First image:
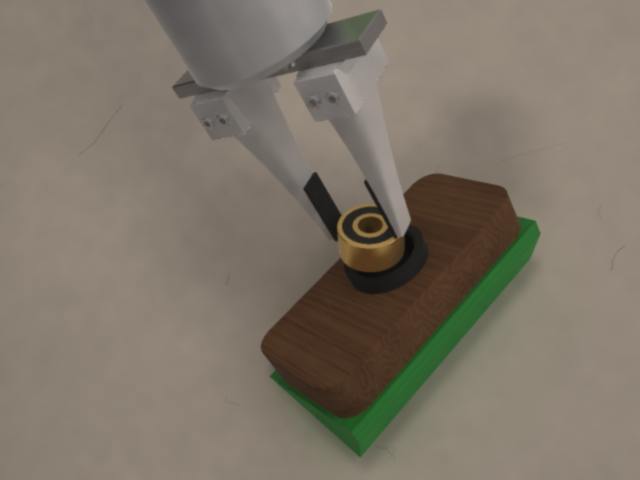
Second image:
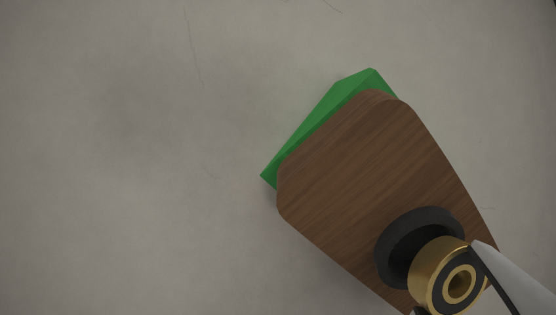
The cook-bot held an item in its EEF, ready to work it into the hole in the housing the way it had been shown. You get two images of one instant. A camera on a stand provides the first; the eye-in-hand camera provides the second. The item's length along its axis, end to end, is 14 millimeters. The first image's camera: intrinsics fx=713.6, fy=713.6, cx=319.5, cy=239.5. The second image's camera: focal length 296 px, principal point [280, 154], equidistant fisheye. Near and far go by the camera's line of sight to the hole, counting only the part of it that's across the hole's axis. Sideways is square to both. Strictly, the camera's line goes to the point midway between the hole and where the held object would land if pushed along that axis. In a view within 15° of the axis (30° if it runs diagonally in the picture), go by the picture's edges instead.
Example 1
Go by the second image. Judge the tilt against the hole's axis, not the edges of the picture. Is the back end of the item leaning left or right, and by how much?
Right, 16°

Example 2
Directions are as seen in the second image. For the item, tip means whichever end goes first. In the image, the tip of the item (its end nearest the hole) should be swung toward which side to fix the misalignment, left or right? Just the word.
right

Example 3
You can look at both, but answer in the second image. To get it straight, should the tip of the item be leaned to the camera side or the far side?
Lean it 15° to the camera side.

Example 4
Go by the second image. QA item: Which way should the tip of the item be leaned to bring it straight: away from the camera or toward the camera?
The tip should be leaned 15° toward the camera.

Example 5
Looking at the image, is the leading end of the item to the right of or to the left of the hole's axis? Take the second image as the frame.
Right

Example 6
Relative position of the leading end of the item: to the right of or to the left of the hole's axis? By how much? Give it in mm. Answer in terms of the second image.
2 mm right

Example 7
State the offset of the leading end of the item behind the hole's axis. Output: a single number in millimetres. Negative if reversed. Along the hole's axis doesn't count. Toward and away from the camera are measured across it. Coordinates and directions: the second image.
5

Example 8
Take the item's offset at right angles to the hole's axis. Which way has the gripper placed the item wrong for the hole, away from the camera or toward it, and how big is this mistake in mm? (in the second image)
Away from the camera, 5 mm.
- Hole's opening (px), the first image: [382, 252]
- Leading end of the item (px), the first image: [371, 248]
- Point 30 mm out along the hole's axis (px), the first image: [354, 201]
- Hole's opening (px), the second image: [423, 255]
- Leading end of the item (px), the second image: [439, 271]
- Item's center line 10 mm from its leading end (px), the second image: [453, 280]
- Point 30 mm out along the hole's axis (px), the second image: [454, 314]
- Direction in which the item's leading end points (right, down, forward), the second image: [-0.07, -0.01, 1.00]
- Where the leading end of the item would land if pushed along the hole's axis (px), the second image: [431, 258]
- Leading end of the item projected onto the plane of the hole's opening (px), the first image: [378, 260]

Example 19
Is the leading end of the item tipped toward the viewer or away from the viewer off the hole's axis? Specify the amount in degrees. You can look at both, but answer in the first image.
11 degrees away

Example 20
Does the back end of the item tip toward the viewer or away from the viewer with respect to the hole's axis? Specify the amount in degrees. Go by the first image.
11 degrees toward
